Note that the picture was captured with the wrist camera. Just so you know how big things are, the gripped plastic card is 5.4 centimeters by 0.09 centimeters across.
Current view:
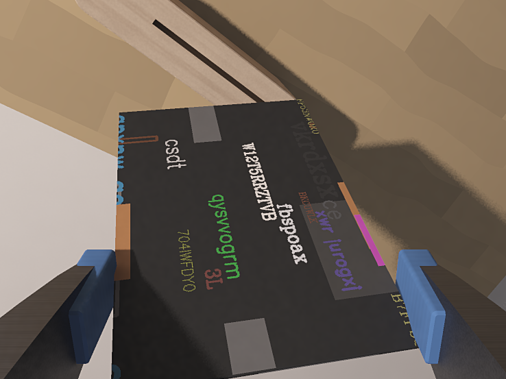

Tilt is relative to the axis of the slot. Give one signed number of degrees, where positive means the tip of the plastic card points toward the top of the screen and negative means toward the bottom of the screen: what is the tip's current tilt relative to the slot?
15

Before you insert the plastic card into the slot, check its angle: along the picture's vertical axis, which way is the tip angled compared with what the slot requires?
Up

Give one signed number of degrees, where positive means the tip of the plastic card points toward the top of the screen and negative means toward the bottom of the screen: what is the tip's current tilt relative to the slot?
15

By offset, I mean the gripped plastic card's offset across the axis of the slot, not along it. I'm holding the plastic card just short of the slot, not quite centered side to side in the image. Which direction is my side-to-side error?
Leftward.

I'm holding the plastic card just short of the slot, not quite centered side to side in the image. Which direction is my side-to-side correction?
Rightward.

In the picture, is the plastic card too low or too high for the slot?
It's too low in the picture.

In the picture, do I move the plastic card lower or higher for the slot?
Move it higher in the picture.

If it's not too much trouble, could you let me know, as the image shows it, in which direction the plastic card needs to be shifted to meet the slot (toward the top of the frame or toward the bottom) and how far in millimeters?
Toward the top of the frame, 2.7 mm

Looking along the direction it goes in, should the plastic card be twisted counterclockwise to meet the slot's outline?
No.
